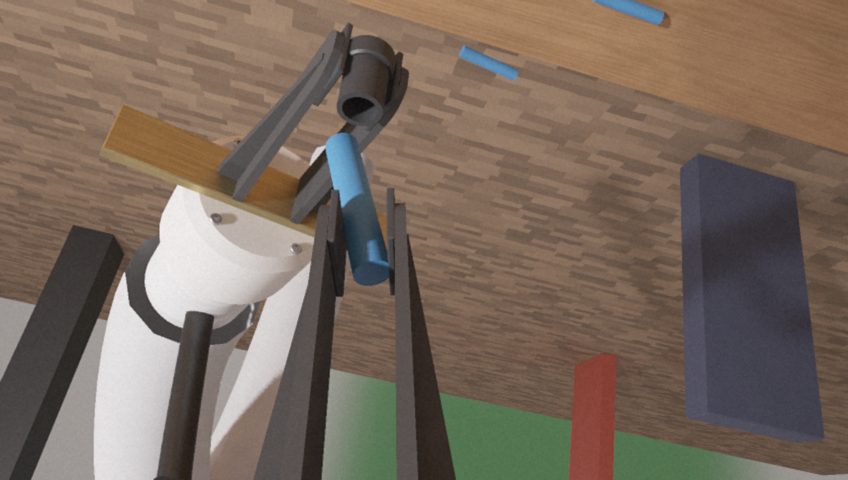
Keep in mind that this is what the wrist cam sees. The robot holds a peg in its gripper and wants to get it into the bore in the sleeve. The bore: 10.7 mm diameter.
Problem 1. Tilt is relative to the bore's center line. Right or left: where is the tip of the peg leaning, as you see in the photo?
left
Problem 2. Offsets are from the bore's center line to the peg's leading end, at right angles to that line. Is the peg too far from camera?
Yes
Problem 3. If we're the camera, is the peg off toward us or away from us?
away from us
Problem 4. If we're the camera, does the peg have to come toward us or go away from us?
toward us
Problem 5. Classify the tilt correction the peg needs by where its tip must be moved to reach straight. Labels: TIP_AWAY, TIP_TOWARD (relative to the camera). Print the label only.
TIP_TOWARD
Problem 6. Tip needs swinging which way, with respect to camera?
Toward the camera.
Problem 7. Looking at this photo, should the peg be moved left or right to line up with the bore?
It should be moved right.
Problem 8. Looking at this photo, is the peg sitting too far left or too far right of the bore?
It's sitting too far left.
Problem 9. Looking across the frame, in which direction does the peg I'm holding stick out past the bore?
To the left.
